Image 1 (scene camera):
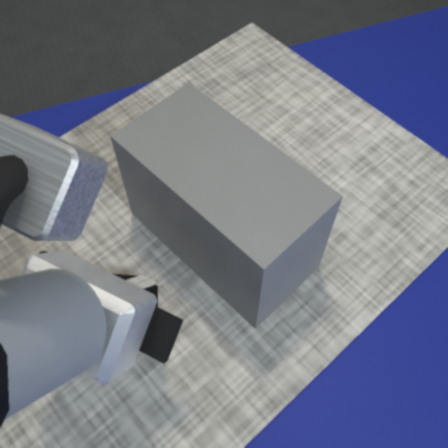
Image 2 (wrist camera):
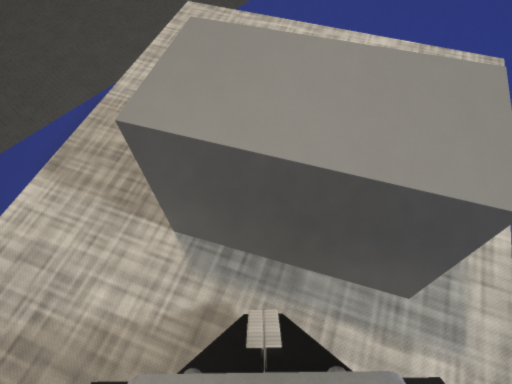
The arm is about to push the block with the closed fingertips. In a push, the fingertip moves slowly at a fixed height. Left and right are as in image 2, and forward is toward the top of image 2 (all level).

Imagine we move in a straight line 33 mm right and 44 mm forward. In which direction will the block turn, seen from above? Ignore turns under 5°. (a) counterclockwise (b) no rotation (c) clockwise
a
